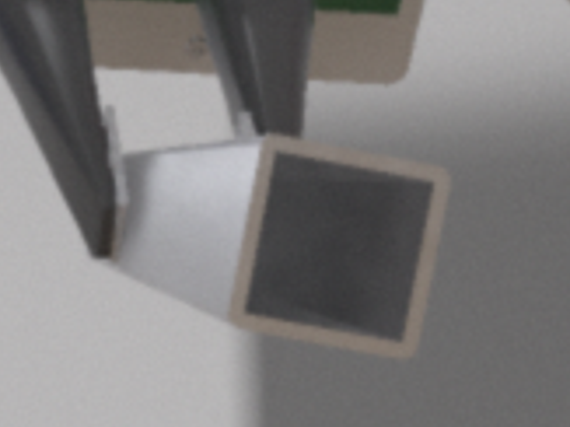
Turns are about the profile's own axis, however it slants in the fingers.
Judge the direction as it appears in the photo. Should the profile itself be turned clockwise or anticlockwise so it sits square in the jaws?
Anticlockwise
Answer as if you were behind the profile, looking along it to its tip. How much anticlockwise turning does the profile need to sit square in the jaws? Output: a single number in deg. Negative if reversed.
-8
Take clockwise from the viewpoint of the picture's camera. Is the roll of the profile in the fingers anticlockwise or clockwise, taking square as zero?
Clockwise
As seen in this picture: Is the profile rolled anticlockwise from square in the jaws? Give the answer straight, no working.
No
